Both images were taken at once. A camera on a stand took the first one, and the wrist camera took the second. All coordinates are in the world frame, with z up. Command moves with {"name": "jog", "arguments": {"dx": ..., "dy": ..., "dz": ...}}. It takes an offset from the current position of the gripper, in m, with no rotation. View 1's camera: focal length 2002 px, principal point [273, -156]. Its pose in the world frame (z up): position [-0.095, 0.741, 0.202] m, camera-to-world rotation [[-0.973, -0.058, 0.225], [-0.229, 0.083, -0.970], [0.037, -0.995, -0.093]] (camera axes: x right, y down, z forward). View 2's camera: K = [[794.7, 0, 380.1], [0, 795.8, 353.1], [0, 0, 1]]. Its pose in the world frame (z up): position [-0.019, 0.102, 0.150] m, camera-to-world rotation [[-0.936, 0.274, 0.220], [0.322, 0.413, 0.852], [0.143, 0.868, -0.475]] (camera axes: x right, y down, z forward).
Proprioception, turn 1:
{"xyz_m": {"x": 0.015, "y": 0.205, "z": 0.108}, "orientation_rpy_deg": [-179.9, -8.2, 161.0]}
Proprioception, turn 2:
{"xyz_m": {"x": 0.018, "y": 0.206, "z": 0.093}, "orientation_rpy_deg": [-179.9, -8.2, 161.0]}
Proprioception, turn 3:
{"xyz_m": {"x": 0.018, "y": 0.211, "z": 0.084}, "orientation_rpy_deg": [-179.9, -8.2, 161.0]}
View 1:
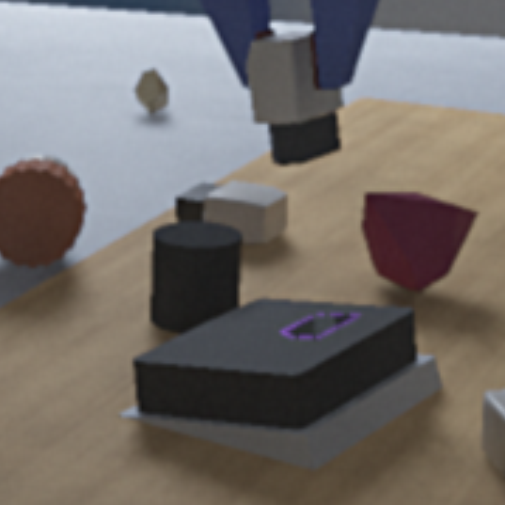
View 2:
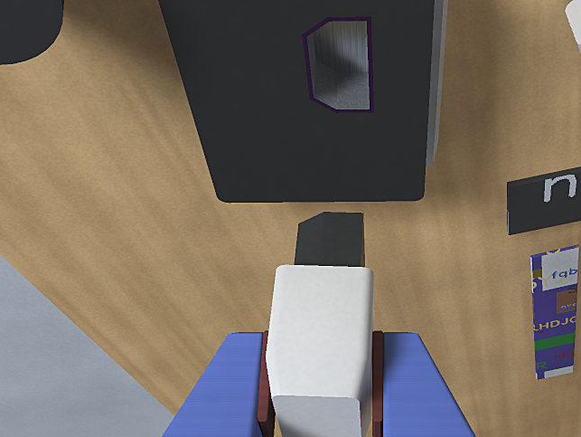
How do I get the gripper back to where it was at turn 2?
{"name": "jog", "arguments": {"dx": 0.000, "dy": -0.005, "dz": 0.009}}

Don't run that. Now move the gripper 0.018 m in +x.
{"name": "jog", "arguments": {"dx": 0.018, "dy": 0.000, "dz": 0.000}}
